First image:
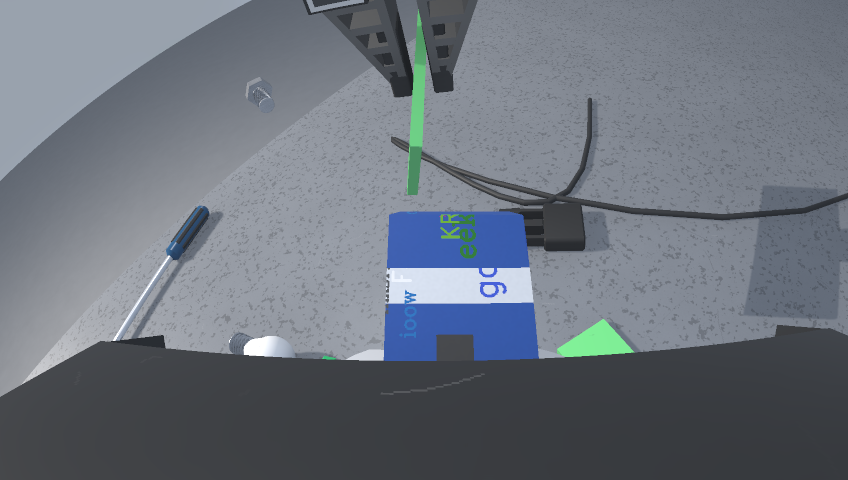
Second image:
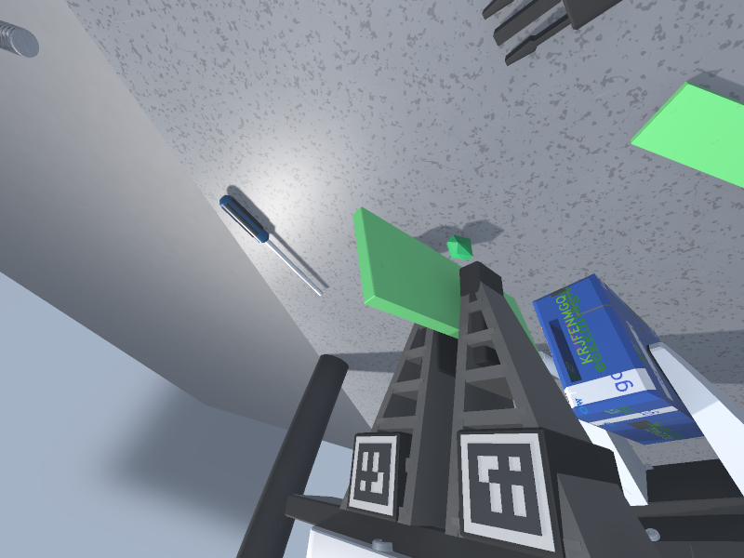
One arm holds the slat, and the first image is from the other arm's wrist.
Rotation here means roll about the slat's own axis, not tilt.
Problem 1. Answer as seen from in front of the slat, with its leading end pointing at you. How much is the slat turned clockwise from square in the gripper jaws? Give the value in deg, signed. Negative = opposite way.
+12

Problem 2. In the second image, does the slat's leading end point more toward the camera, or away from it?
away

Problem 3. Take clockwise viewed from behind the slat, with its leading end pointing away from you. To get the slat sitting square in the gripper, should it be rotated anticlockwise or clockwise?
clockwise
